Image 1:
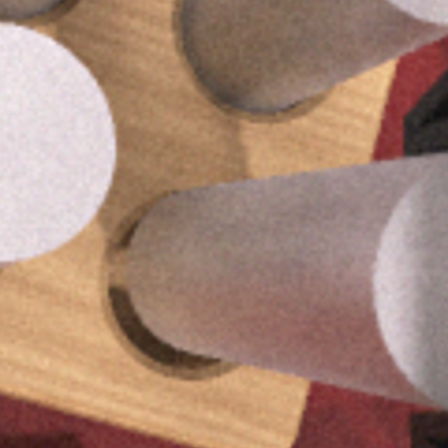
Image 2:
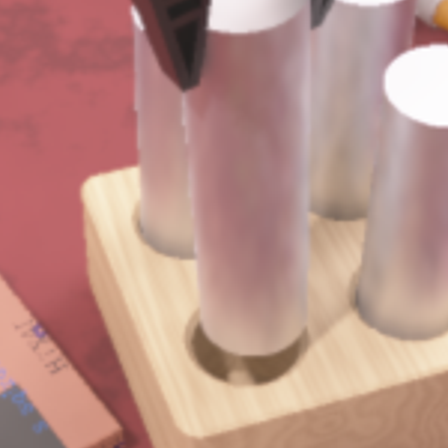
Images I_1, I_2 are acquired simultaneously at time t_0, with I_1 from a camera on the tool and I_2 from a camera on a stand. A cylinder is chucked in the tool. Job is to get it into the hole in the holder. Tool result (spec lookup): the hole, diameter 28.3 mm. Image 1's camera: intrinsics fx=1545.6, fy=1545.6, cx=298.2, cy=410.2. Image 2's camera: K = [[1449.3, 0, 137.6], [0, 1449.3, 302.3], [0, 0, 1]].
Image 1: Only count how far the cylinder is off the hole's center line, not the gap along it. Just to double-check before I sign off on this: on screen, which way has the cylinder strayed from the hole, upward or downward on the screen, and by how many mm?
Upward, 2.0 mm

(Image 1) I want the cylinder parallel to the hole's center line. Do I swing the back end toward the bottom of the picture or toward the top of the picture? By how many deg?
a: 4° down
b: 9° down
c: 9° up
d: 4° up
d

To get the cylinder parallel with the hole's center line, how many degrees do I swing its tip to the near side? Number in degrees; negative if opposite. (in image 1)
1

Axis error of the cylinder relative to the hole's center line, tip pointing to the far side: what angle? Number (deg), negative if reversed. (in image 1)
1
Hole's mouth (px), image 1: (192, 285)
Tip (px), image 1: (207, 270)
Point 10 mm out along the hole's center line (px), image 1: (209, 282)
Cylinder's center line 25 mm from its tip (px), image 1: (254, 272)
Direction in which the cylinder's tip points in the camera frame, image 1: [-0.34, -0.10, 0.94]
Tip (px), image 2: (253, 313)
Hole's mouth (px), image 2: (246, 337)
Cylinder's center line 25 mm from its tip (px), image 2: (251, 248)
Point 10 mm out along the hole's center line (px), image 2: (247, 312)
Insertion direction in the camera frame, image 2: [0.03, 0.65, 0.76]
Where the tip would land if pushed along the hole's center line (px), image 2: (252, 334)
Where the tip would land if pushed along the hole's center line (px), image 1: (192, 273)

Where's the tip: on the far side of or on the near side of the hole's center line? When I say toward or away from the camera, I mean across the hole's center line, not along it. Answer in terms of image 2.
Far side

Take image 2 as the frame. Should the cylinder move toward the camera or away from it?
toward
